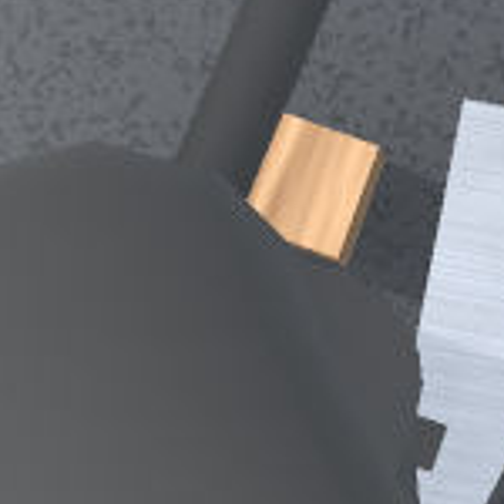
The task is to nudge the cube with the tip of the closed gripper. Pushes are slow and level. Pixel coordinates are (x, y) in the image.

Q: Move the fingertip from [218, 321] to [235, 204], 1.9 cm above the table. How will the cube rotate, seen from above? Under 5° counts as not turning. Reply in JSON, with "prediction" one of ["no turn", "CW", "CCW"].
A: {"prediction": "CW"}

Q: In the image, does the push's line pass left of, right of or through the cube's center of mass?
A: Left of it

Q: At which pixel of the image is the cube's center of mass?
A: [307, 188]

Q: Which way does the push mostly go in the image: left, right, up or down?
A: up
